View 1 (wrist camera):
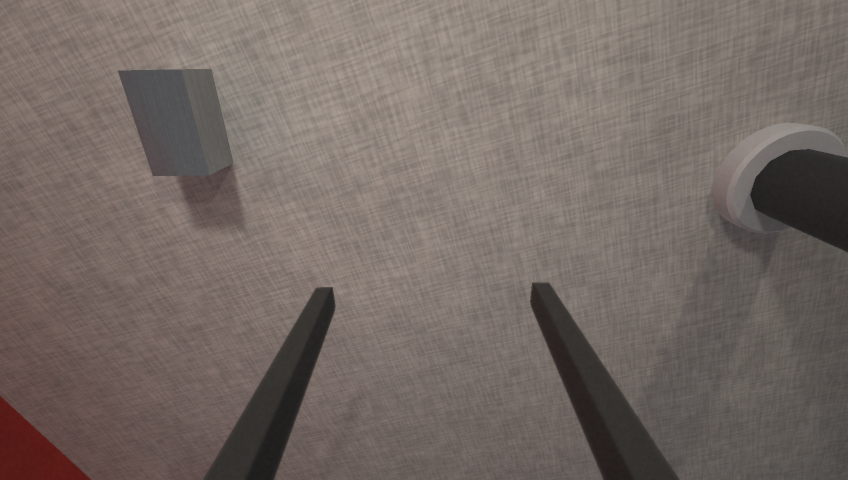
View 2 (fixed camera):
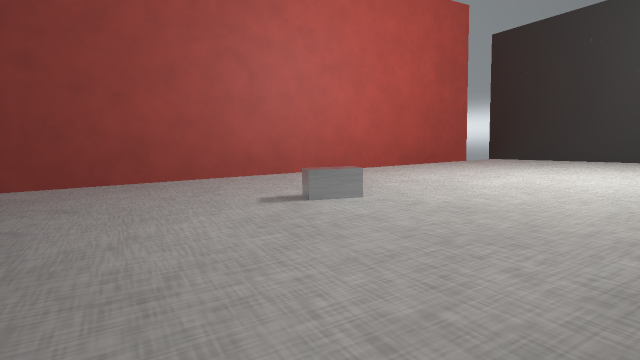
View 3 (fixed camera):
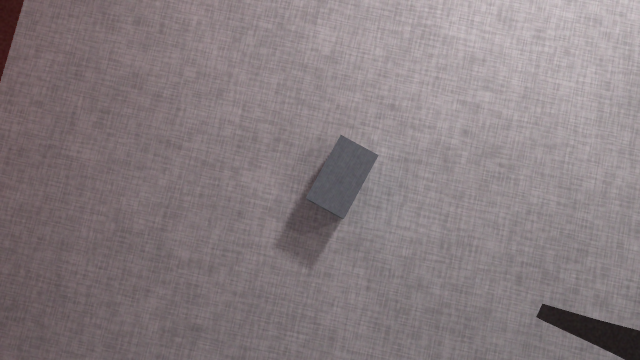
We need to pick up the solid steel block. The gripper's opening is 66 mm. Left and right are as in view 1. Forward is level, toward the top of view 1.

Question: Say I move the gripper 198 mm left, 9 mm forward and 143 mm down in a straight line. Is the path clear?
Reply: Yes
